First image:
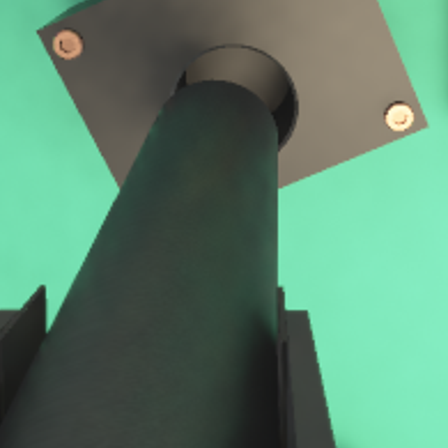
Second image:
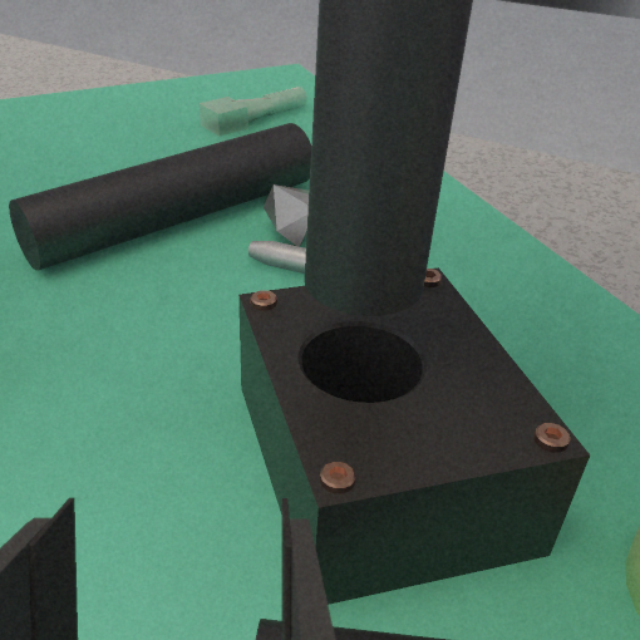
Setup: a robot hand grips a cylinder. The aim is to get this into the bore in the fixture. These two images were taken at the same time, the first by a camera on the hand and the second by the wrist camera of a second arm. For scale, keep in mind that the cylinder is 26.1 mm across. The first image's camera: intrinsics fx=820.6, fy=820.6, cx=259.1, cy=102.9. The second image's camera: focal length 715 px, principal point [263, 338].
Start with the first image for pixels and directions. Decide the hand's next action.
Move the cylinder 2.8 mm to the right and 2.0 mm toward the viewer. Then slide it straight in.
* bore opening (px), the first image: [233, 107]
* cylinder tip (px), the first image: [215, 140]
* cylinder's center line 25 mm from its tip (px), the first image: [205, 184]
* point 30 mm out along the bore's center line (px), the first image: [228, 150]
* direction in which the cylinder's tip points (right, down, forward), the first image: [0.02, -0.26, 0.96]
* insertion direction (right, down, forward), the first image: [0.01, -0.27, 0.96]
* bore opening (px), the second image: [361, 359]
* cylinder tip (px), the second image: [363, 282]
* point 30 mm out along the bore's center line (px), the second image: [373, 247]
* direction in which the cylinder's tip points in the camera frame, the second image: [-0.01, 0.80, 0.60]
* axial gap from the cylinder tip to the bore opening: 19.3 mm
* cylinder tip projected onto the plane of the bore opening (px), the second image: [356, 350]
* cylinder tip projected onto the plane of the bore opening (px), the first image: [220, 114]
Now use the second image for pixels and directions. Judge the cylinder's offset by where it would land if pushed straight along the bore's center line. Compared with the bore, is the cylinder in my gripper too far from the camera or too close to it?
It's too far from the camera.
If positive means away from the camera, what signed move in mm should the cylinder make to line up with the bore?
-3.1 mm
